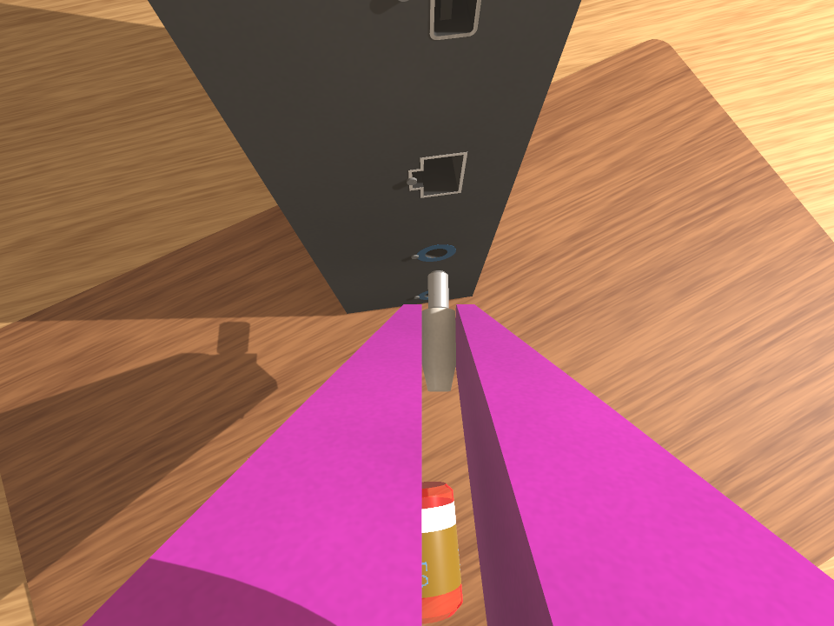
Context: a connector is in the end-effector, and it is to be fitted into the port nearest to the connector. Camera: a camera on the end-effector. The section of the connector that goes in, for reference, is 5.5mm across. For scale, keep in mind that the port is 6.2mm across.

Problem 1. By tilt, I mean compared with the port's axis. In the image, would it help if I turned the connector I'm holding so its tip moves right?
No
